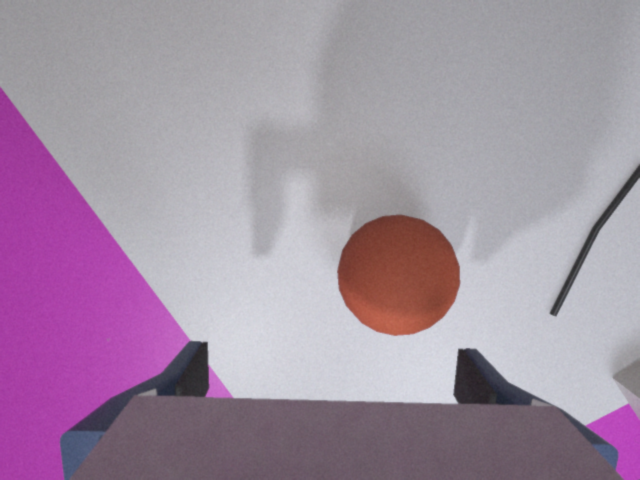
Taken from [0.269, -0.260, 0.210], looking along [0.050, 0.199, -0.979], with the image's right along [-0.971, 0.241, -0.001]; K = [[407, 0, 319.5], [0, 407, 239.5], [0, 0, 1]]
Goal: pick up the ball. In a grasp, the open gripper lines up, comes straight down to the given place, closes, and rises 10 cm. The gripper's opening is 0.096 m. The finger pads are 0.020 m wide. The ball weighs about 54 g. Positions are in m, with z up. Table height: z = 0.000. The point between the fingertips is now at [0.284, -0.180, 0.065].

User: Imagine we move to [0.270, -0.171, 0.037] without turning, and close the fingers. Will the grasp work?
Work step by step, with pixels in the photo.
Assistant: Open fingertips: [260, 345] and [468, 351]
Their height above the table: 0.037 m
Way in: clear.
The fingers overlap it by 0.006 m from their tips.
They only catch its edge, so the first finger pushes it aside.
Answer: No

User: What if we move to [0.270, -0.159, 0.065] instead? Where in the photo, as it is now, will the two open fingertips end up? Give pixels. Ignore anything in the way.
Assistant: [258, 403] and [499, 410]

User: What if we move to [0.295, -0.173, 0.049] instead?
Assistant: [201, 367] and [422, 372]

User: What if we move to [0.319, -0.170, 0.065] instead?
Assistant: [132, 407] and [372, 414]

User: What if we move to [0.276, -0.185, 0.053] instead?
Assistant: [230, 335] and [461, 341]
